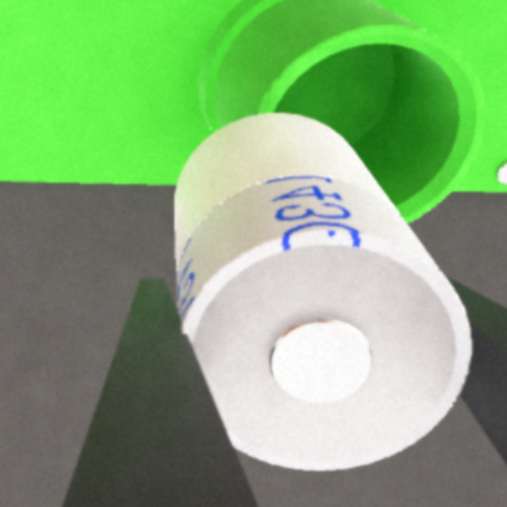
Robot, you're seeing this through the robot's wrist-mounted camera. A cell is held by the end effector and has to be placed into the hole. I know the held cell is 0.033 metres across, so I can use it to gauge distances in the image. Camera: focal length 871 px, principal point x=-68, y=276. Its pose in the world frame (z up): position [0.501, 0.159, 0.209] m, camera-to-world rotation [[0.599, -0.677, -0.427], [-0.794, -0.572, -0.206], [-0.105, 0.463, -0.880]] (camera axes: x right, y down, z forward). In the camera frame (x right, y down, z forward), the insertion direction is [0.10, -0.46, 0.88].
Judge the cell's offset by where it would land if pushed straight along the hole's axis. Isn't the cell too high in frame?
No

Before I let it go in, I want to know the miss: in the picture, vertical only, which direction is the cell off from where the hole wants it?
Down

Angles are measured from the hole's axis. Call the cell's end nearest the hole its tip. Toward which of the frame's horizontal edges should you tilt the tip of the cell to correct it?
Toward the top edge

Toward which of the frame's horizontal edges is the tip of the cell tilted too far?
Toward the bottom edge

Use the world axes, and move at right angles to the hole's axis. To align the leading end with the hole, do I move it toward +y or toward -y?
-y

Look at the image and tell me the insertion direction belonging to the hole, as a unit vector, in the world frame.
[0.00, 0.00, -1.00]

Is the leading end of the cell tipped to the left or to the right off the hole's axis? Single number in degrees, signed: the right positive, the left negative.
+8

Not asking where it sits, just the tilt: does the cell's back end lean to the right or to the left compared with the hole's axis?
left

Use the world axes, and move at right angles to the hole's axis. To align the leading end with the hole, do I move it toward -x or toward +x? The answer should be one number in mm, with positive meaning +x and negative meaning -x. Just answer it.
+18.6

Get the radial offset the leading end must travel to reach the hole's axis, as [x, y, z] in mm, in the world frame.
[18.6, -7.1, 0.0]

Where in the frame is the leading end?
x=267, y=201

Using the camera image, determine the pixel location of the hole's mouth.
x=364, y=138

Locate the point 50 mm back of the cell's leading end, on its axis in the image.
x=306, y=319

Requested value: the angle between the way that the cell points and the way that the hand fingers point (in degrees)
11 degrees

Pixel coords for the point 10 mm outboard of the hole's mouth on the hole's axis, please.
x=383, y=157

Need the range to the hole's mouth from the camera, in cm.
18.0 cm

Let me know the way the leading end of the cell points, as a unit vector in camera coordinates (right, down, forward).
[0.24, -0.39, 0.89]

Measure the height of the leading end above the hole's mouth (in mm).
6.2 mm

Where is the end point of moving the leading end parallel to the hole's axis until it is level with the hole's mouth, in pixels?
x=259, y=188

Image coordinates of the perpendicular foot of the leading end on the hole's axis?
x=376, y=149

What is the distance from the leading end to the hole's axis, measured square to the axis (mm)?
19.9 mm
